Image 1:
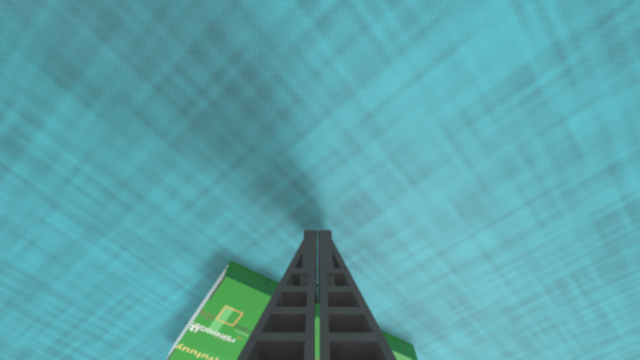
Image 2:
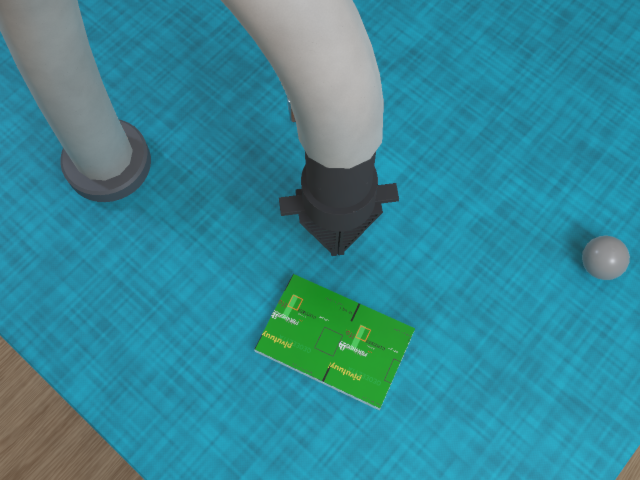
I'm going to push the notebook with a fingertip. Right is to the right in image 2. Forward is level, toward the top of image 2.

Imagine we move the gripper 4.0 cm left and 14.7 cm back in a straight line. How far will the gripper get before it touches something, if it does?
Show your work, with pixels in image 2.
Path of the gripper's tip: [337, 250] to [295, 400]
Height above the table: 0.6 cm to 0.6 cm
After 3.4 cm, a finger hits the notebook at [321, 286].
Answer: About 3.4 cm
